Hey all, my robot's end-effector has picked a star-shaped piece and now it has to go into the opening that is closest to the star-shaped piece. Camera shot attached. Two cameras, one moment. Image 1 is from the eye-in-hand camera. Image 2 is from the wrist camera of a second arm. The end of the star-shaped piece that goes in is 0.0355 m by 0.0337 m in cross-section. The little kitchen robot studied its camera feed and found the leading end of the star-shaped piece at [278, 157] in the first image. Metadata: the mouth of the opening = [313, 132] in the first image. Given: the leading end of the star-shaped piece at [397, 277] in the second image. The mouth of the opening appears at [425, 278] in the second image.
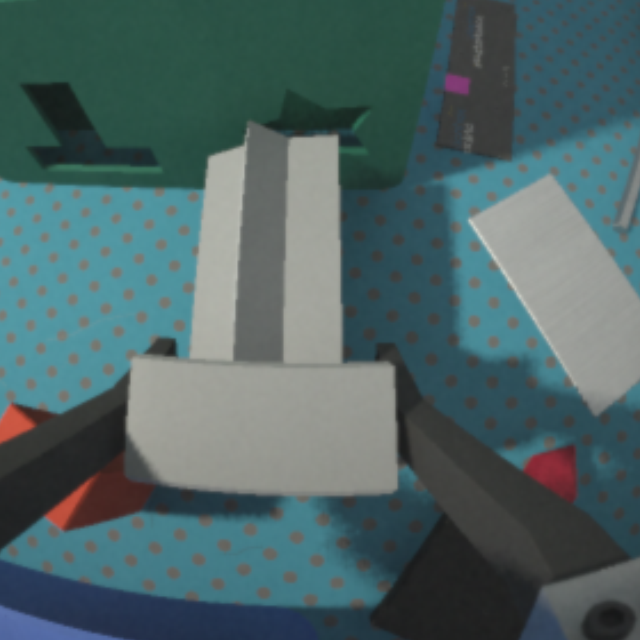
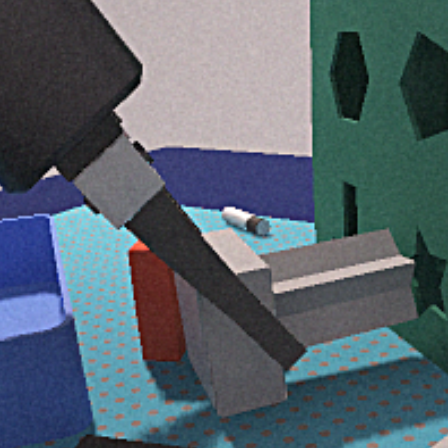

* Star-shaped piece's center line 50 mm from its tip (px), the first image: [271, 351]
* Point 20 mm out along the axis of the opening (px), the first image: [312, 199]
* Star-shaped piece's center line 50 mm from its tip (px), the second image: [271, 306]
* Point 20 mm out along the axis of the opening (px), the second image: [376, 287]
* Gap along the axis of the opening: 7.0 mm
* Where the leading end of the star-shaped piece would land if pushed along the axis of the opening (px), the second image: [414, 274]
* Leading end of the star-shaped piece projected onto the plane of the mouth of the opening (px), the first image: [279, 135]
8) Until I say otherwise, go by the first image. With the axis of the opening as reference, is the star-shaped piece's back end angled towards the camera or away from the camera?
Away
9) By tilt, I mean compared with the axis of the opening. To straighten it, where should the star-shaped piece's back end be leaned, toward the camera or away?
It should be leaned toward the camera.
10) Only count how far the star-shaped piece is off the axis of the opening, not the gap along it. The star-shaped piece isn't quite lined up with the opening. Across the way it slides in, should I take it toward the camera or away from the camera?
toward
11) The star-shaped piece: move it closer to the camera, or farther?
Closer
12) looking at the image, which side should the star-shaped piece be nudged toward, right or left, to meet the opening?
right
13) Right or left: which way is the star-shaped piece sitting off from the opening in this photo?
left
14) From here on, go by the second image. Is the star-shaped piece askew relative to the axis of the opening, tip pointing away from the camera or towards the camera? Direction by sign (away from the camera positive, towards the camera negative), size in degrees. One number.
-1
